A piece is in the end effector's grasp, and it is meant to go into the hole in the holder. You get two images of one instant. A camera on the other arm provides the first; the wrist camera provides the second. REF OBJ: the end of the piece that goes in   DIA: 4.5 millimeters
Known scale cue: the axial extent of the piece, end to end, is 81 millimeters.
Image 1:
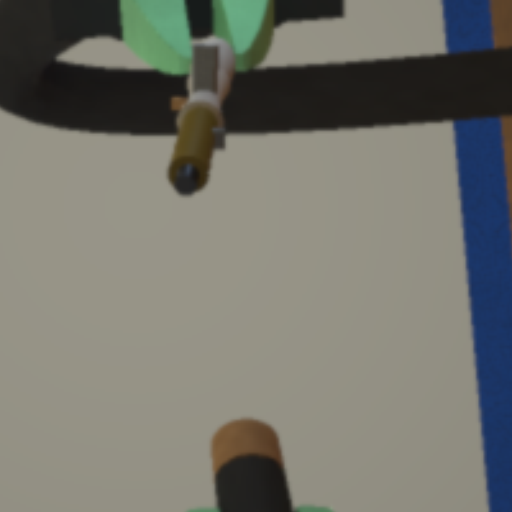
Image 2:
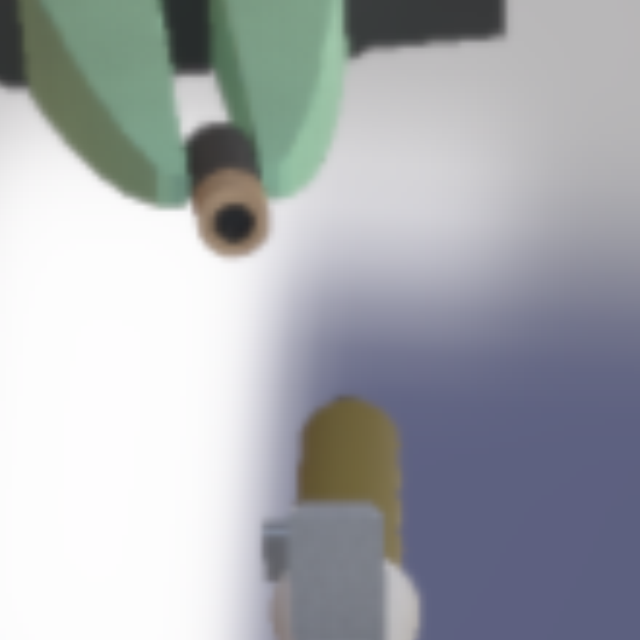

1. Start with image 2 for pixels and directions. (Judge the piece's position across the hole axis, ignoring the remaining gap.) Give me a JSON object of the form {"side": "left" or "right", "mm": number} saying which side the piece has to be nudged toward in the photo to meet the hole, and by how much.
{"side": "left", "mm": 5.8}
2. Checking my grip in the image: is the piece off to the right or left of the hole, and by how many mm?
Right, 5.8 mm
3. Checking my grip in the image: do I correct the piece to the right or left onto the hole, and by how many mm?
Left, 5.8 mm
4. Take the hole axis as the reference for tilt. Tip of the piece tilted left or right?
Right
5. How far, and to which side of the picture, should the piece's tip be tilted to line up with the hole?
9° to the left
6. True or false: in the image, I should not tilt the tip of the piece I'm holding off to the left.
False
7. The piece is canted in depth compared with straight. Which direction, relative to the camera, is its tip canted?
Away from the camera
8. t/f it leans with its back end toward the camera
true
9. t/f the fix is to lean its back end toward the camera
false
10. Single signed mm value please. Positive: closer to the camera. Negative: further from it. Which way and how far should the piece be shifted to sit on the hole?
-5.3
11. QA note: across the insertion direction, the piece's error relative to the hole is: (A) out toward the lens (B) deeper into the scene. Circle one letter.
A
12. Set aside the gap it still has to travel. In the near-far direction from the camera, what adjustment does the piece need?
Move it farther from the camera.
